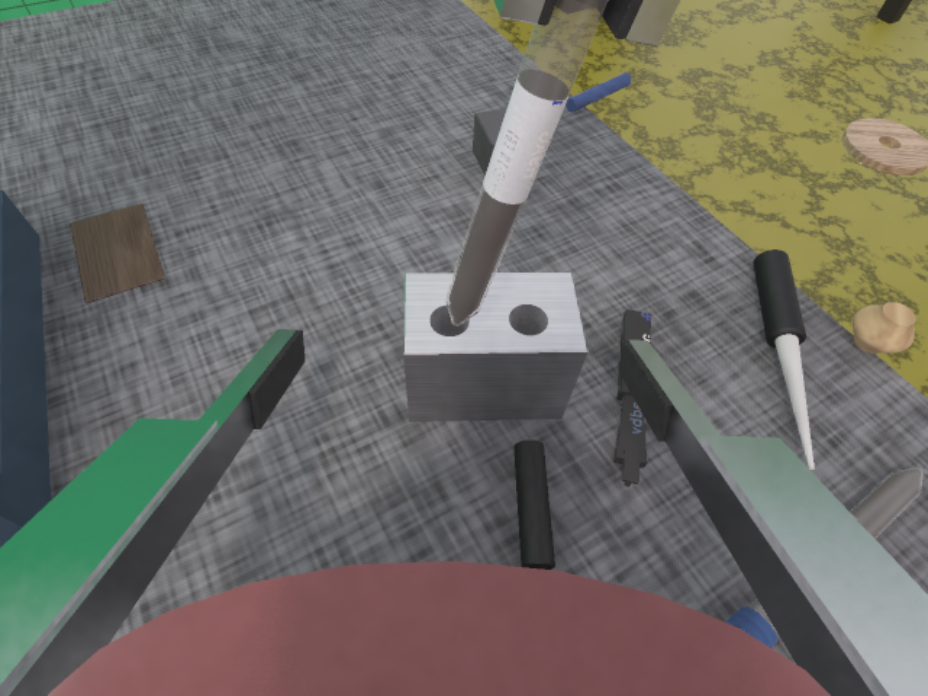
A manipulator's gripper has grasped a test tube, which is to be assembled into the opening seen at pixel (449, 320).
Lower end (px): (456, 322)
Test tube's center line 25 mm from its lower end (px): (481, 253)
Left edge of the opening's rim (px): (429, 319)
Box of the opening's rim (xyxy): [429, 305, 469, 336]
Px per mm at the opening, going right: 3.5
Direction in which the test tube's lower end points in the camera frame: [-0.24, 0.58, 0.78]
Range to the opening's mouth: 16.1 cm
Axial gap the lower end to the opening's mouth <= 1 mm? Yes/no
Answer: No
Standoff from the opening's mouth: 13.9 mm
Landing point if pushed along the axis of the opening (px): (454, 353)
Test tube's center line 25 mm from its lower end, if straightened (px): (459, 253)
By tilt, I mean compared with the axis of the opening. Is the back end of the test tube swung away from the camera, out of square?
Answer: Yes
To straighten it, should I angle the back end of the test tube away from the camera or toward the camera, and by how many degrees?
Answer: Toward the camera, 2 degrees
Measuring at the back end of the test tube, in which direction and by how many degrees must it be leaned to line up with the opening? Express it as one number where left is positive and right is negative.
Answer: +11°
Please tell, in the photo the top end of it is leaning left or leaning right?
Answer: right
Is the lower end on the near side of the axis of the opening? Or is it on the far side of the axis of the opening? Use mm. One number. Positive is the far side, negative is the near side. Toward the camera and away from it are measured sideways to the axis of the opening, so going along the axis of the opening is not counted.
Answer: -11.3
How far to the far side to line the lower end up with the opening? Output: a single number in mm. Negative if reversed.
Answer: 11.3
